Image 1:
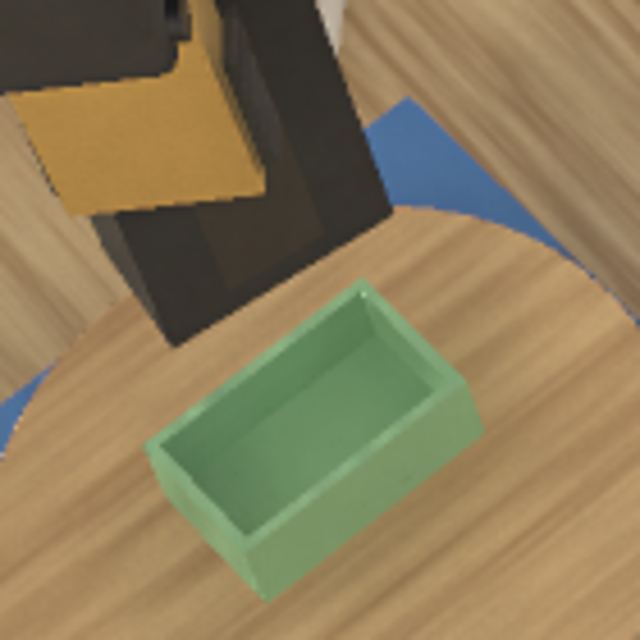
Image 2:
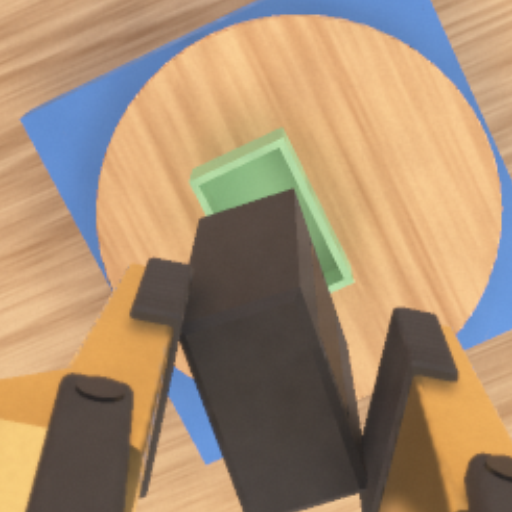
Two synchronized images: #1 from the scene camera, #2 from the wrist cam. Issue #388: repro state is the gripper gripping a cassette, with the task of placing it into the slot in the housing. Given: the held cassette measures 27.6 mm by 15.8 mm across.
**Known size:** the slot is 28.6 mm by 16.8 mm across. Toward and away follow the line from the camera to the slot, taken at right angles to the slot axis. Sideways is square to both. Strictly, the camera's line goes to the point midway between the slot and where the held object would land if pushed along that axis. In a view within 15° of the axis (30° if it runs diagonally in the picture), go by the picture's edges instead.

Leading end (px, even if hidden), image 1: (251, 238)
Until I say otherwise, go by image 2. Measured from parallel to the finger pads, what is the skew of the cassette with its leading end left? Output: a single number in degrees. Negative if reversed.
0
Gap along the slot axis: 35.4 mm
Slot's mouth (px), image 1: (304, 413)
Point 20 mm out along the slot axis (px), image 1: (264, 317)
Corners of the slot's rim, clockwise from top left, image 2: (198, 185), (279, 147), (344, 279), (265, 315)
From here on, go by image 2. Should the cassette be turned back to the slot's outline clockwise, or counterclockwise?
counterclockwise
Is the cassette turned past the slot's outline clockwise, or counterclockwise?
clockwise
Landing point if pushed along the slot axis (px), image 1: (321, 411)
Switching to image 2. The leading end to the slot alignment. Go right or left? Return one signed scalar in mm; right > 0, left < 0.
-0.4
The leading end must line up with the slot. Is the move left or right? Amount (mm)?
Left, 0.4 mm
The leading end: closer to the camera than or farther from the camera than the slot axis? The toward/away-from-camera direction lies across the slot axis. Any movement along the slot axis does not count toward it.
Closer
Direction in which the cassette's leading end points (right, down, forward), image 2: [0.00, -0.22, 0.97]
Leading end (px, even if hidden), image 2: (274, 279)
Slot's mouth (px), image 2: (272, 232)
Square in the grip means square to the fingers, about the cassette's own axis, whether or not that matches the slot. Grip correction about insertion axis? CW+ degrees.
+30°
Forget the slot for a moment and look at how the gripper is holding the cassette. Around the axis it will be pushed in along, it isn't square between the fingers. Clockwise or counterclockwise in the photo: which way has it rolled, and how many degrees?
counterclockwise, 30 degrees
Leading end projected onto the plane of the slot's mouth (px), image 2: (274, 222)
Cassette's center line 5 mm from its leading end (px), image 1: (241, 213)
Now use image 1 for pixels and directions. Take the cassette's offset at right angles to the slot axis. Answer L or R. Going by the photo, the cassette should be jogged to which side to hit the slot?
L
